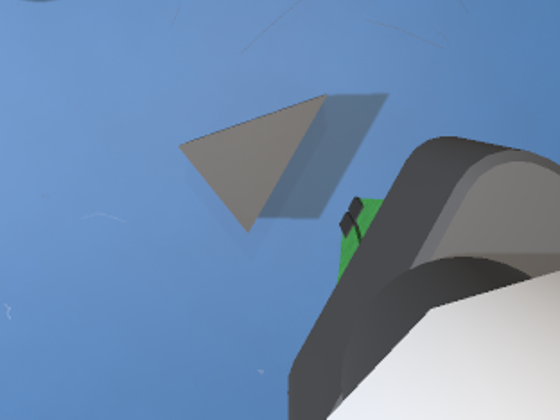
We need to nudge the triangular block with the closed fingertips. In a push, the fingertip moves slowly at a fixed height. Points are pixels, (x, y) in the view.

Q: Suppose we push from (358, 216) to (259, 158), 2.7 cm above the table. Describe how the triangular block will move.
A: It slides along with almost no turn.
